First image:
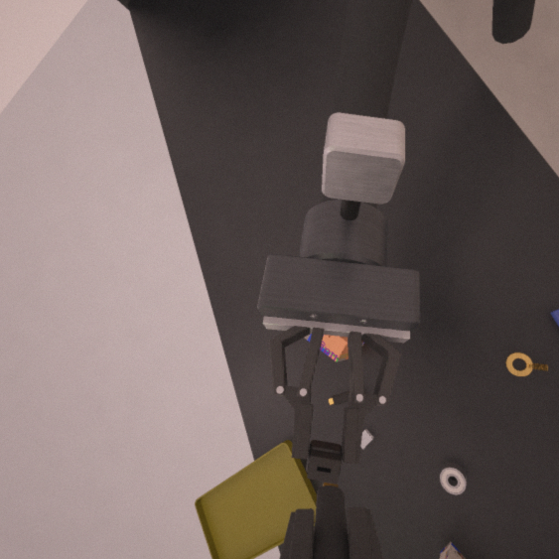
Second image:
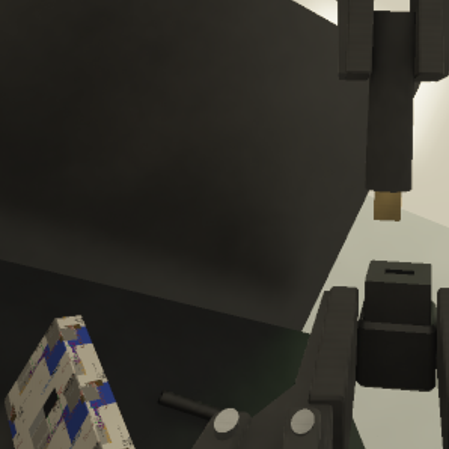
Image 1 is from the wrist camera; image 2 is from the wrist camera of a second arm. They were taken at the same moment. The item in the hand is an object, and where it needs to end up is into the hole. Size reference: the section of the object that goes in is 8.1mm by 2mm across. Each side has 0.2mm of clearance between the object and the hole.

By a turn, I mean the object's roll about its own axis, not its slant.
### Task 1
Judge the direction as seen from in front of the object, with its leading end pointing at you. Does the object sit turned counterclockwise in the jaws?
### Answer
Yes
